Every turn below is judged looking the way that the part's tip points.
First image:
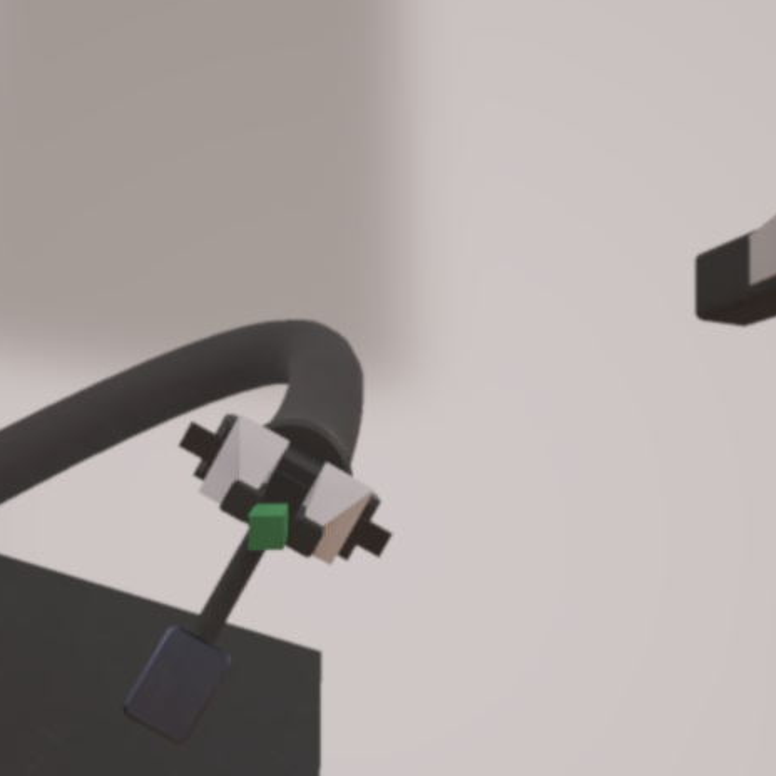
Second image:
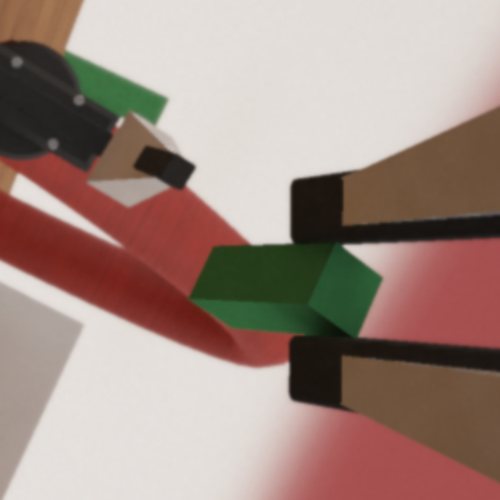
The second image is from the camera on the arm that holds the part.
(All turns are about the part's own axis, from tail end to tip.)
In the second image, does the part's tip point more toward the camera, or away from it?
Away

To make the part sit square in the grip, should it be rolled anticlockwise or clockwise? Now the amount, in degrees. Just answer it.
Anticlockwise, 29°
